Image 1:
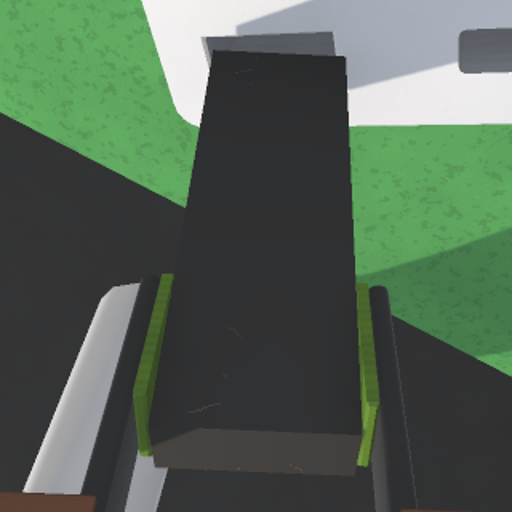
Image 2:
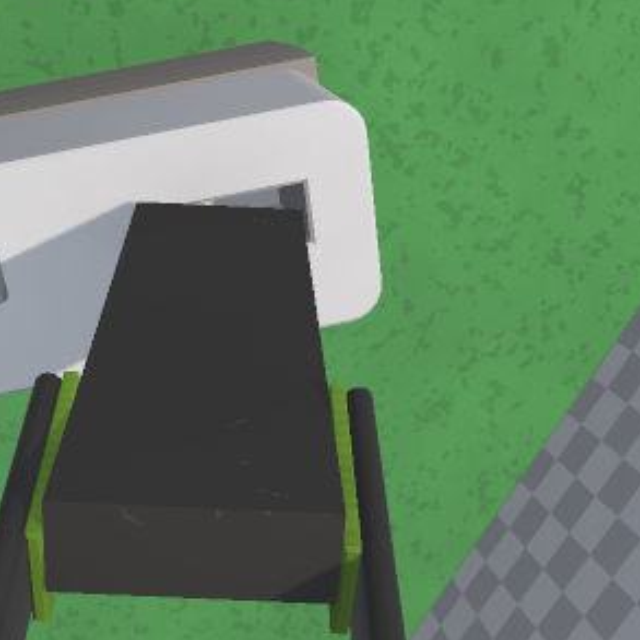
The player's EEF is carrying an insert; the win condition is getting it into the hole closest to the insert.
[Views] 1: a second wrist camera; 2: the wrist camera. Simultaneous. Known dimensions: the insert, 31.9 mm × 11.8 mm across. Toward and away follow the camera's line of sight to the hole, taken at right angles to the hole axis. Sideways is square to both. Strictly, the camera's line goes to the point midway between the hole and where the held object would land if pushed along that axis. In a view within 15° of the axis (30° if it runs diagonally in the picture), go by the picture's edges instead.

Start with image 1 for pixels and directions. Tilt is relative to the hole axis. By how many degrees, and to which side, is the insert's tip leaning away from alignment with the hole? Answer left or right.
9 degrees, left
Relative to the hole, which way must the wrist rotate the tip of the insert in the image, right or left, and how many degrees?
Right, 9 degrees
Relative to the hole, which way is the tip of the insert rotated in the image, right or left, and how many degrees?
Left, 9 degrees
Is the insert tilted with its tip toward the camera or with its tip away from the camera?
It's tilted 5° with its tip away from the camera.
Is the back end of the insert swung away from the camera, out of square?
No
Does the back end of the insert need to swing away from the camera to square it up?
Yes
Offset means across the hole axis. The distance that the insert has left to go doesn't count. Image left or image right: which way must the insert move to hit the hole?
Image left
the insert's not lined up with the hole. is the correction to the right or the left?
to the left
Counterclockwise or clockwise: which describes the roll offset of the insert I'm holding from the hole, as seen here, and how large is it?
Clockwise, 11°.
